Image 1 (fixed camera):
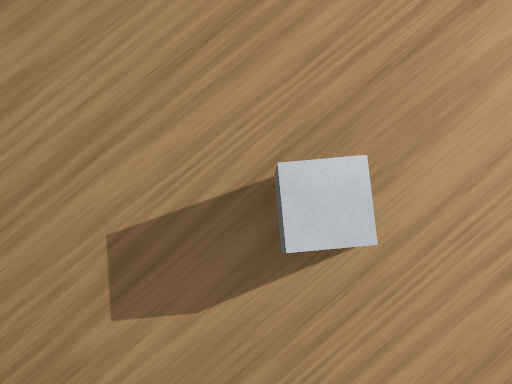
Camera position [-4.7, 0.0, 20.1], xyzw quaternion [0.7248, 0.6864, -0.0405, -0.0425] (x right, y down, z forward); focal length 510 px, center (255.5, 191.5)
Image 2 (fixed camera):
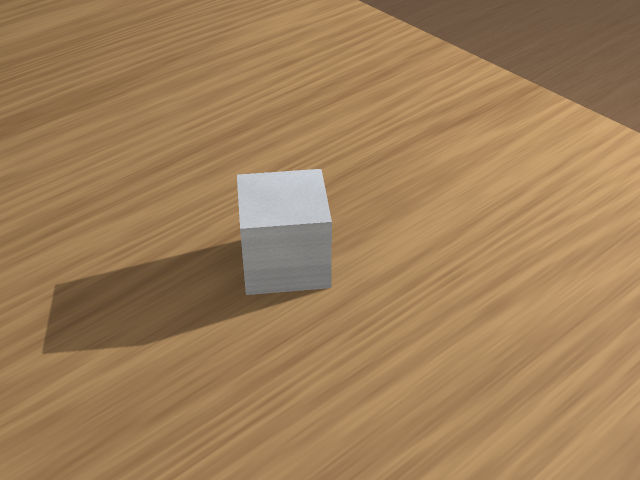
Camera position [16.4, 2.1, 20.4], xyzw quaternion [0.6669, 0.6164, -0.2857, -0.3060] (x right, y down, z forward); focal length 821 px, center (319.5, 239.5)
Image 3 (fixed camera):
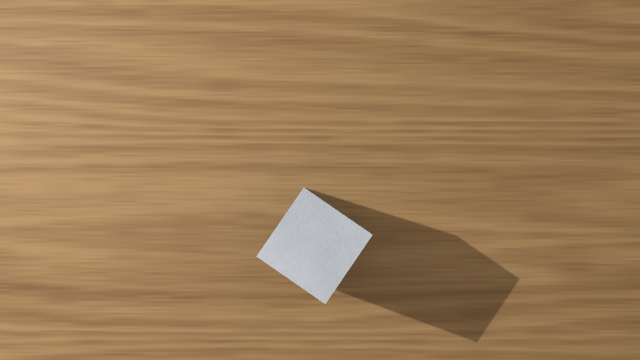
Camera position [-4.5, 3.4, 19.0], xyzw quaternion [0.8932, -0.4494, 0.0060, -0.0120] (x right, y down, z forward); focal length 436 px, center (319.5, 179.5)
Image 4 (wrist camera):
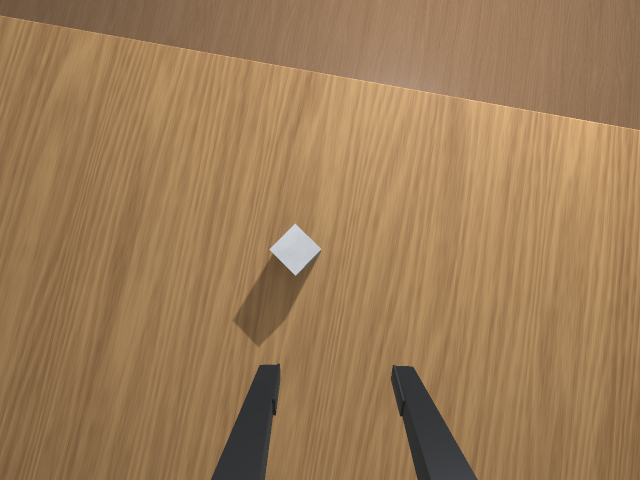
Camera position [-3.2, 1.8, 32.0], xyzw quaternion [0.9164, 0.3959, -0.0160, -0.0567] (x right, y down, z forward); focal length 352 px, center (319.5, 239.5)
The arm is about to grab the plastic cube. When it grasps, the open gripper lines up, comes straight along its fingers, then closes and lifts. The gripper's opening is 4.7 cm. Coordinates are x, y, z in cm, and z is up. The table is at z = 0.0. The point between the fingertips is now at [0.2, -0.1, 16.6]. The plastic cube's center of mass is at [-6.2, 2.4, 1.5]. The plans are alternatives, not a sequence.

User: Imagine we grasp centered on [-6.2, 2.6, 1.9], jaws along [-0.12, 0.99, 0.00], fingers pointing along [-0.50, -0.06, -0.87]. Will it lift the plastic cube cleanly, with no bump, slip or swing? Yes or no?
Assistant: Yes

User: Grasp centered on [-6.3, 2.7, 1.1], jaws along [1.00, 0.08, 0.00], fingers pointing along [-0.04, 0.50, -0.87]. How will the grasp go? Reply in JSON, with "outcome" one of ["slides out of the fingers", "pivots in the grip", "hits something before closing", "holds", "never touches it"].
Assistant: {"outcome": "holds"}

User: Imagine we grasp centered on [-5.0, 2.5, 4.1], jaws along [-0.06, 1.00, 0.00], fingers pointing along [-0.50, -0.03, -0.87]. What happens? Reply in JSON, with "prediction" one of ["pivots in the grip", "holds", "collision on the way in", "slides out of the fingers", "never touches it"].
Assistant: {"prediction": "never touches it"}
